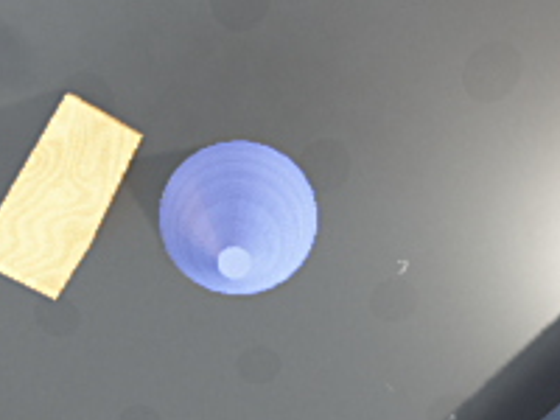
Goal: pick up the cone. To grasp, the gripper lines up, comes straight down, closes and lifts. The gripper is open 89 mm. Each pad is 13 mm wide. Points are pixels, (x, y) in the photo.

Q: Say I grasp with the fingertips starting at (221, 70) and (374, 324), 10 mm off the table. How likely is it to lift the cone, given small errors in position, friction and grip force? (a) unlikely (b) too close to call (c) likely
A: a
